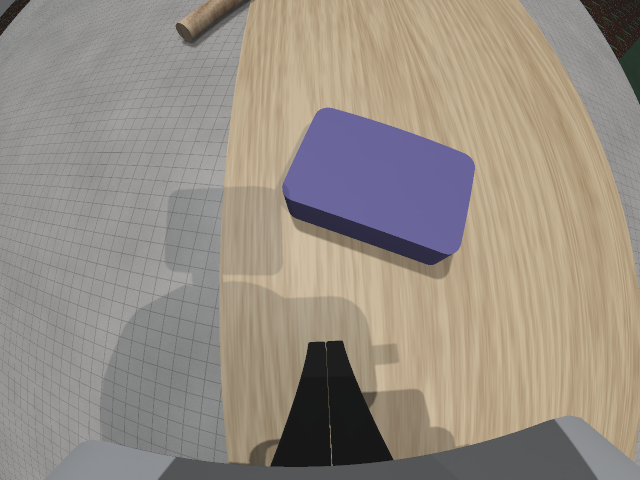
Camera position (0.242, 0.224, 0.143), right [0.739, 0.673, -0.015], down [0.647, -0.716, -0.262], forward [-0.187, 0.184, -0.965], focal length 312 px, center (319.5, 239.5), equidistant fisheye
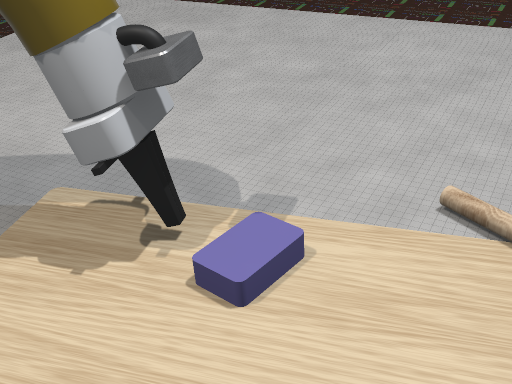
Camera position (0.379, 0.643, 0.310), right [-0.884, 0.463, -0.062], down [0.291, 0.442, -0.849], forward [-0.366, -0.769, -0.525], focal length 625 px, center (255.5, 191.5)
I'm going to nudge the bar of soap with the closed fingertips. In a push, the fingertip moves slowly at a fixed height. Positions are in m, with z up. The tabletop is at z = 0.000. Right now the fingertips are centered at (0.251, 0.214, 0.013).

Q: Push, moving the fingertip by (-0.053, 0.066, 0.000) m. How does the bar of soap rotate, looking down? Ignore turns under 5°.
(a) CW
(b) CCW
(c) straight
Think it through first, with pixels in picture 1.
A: The push goes from (326, 355) to (336, 166).
In picture 1, it goes mostly up.
The center of mass is at (381, 184).
The push's line passes left of the center of mass.
Pushing up, left of the center of mass, turns it clockwise.
Answer: a
